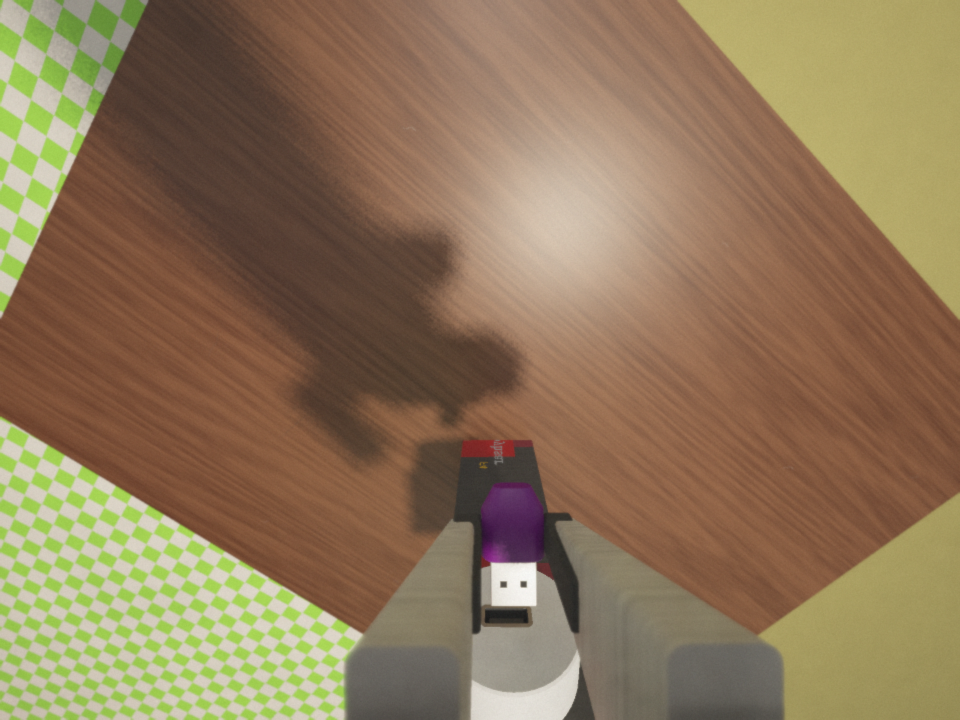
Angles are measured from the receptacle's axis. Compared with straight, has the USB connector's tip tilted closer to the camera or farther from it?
Closer to the camera.
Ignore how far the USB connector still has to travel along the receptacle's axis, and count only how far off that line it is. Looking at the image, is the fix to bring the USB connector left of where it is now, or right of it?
The fix is to bring it left.
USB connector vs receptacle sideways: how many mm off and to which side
2 mm, right
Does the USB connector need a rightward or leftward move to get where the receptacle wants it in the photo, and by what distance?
Leftward, 2 mm
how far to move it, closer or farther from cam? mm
farther, 4 mm
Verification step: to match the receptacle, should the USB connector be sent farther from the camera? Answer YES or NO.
YES
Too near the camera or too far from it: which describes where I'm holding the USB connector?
Too near the camera.
